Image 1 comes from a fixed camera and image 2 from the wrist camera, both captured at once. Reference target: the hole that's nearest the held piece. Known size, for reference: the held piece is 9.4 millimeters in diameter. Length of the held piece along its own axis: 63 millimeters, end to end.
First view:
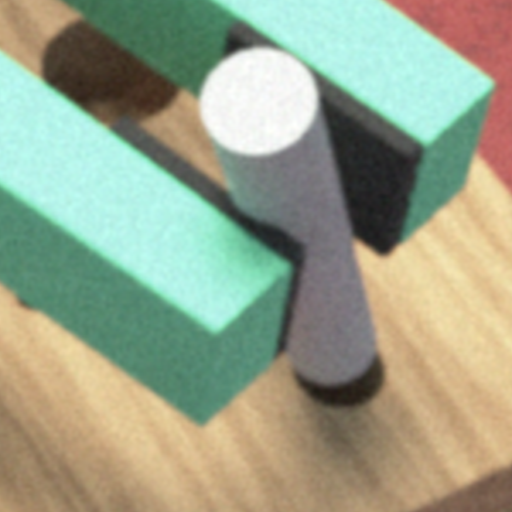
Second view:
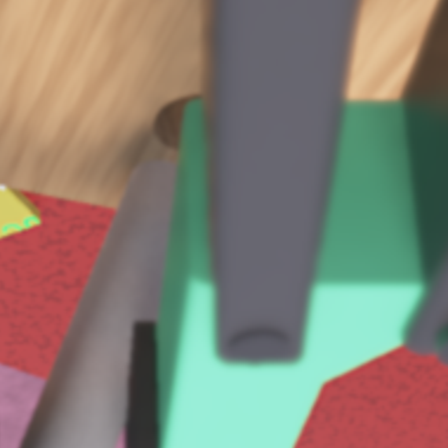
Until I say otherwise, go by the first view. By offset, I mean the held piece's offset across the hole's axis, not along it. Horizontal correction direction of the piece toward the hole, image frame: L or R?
R

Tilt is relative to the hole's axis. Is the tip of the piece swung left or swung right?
It's swung right.

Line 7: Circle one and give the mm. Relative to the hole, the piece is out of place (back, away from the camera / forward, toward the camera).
Forward, toward the camera, 3 mm

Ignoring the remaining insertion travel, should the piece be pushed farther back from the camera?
Yes.

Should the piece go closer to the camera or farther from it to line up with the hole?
Farther

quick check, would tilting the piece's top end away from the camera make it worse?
no

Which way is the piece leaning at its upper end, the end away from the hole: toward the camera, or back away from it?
Toward the camera
